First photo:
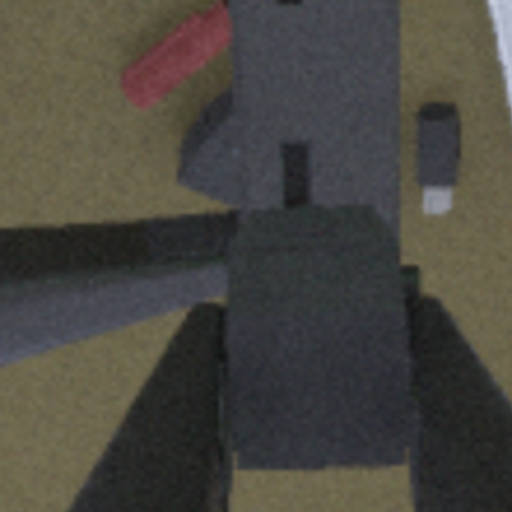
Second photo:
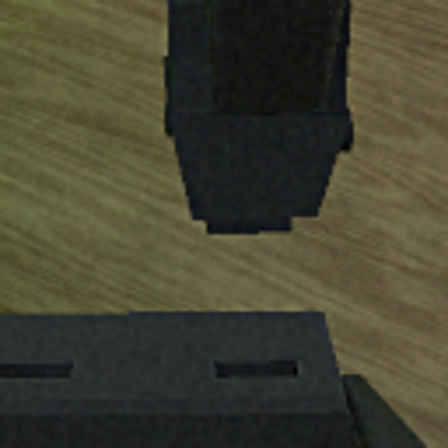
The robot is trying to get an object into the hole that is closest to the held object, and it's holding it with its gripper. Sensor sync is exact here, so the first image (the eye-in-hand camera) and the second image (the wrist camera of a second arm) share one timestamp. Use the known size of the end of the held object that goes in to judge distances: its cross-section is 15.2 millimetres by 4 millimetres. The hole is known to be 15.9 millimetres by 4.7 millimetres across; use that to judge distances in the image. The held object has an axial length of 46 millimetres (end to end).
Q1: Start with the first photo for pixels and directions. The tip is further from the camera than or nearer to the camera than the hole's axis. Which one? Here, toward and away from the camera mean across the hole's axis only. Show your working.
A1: The first photo: tip at [313, 242], hole at [296, 180]
The second photo: tip at [248, 228], hole at [256, 366]
Let g be the gap along the axis, d the offset away from the first photo's camera, and s the offset to the right in the first photo
s ≈ 3.2 mm
In the first photo it looks 10.5 mm out along the axis: 0.46 g + 0.89 d - 0.01 s = 10.5
In the second photo it looks 24.3 mm out along the axis: 0.78 g + 0.07 d + 0.62 s = 24.3
Solving: g = 28.9 mm, d = -3.1 mm
Final answer: nearer

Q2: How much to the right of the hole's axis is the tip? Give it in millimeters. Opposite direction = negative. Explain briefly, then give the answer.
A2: Tip at [313, 242], hole at [296, 180]
Gap along the axis ≈ 28.8 mm
Pushed straight in, it lands at [312, 166]
Its miss has a component of 16.8 px to the right
Scale that way ≈ 5.26 px/mm
Offset = 16.8 / 5.26 = 3.2 mm
Final answer: +3.2

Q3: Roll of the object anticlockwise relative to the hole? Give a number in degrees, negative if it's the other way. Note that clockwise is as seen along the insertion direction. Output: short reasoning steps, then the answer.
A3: Across its tip, its midline runs from [302, 242] to [324, 241]
Matched to the hole, that would run from [302, 242] to [324, 241]
So it's rolled about 0°
Final answer: 0
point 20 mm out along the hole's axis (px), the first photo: [295, 231]
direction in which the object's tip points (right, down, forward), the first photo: [-0.02, -0.37, 0.93]
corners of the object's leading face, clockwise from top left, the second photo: [207, 224], [287, 222], [289, 232], [208, 235]
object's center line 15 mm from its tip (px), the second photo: [250, 152]
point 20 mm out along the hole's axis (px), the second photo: [263, 279]
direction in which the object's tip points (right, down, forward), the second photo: [0.03, 0.85, 0.53]
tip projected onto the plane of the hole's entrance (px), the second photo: [240, 356]

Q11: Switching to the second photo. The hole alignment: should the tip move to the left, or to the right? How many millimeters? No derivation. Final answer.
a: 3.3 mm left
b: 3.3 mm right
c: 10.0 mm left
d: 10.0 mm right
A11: b
